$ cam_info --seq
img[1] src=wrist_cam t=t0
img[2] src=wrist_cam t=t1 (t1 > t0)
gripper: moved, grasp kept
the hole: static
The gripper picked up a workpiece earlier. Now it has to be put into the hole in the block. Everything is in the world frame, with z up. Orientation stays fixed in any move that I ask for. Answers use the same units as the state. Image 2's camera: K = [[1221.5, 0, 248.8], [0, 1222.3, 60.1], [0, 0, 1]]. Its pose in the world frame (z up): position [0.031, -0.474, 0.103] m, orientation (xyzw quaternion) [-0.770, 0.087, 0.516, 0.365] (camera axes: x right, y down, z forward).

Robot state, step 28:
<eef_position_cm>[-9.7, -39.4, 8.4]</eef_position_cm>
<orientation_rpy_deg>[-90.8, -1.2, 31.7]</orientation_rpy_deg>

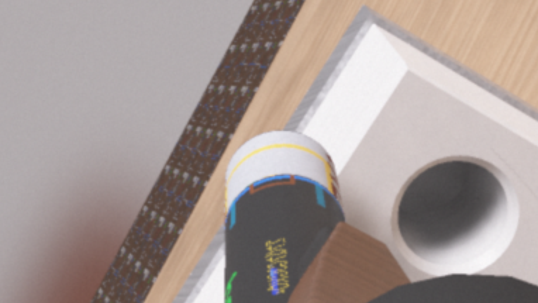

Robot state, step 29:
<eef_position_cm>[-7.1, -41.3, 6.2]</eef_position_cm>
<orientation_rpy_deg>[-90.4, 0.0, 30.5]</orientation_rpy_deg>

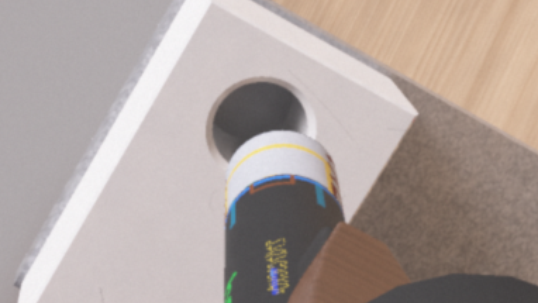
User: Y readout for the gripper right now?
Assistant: -41.3 cm
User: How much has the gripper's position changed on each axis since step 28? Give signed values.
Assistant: [2.6, -1.9, -2.2]
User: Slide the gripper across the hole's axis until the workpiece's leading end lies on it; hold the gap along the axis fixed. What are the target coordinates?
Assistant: [-7.3, -41.5, 5.9]
